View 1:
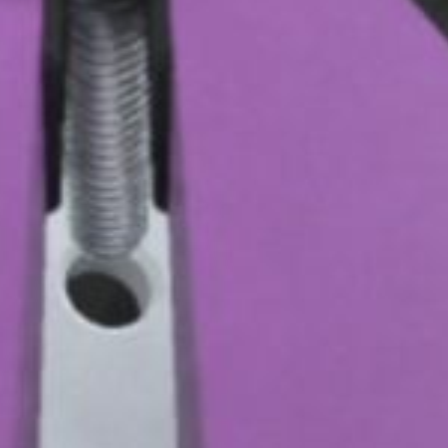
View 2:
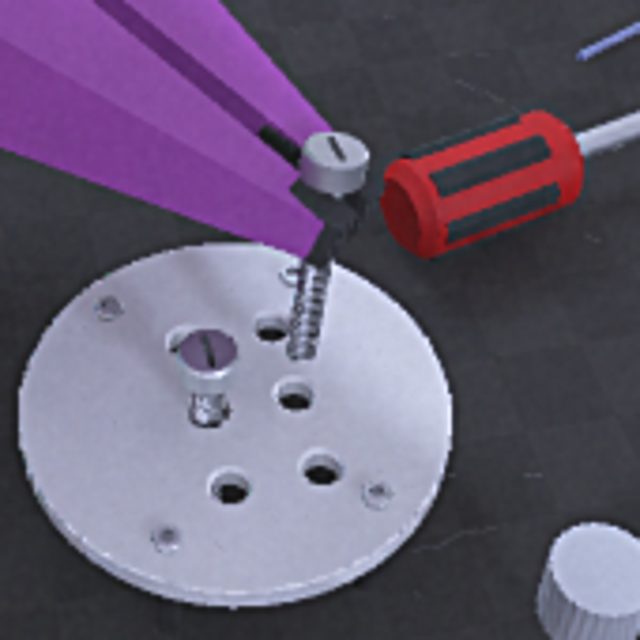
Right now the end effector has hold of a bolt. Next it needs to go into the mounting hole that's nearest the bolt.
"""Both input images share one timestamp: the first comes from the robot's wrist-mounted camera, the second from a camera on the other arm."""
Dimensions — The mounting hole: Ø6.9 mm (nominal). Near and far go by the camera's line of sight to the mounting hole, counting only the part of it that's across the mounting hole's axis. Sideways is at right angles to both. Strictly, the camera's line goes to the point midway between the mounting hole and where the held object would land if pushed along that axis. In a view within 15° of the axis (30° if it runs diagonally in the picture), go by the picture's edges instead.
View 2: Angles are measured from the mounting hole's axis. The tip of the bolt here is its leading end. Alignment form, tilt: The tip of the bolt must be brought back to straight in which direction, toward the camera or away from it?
The tip must be brought back 11.8° away from the camera.

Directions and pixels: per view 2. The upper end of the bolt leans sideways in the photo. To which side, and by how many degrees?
Right, 4.2°

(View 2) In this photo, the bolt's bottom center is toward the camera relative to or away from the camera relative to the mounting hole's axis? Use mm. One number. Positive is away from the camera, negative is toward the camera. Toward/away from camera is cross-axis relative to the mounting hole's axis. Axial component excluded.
+2.2

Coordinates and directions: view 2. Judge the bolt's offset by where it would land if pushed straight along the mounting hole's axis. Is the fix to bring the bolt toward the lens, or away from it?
Toward the lens, 2.2 mm.

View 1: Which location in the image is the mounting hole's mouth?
(110, 282)

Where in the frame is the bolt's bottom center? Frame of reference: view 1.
(107, 227)

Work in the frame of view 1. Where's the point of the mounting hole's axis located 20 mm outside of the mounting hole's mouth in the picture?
(174, 140)

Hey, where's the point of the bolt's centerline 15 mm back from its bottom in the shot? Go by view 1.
(107, 112)

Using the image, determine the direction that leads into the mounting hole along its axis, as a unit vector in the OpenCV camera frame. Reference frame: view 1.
[-0.21, 0.64, 0.74]

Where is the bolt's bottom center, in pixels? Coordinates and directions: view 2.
(300, 354)

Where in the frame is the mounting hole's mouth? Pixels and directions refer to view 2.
(295, 393)

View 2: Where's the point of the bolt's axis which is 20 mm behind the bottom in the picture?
(315, 267)

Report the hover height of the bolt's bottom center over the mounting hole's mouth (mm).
8.9

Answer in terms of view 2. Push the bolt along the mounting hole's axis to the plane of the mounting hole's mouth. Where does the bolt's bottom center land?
(298, 384)

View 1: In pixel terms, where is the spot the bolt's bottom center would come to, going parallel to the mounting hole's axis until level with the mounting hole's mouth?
(83, 286)

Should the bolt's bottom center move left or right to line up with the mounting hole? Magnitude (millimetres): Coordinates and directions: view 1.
1.8 mm right

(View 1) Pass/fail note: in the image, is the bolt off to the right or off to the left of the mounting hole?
Off to the left
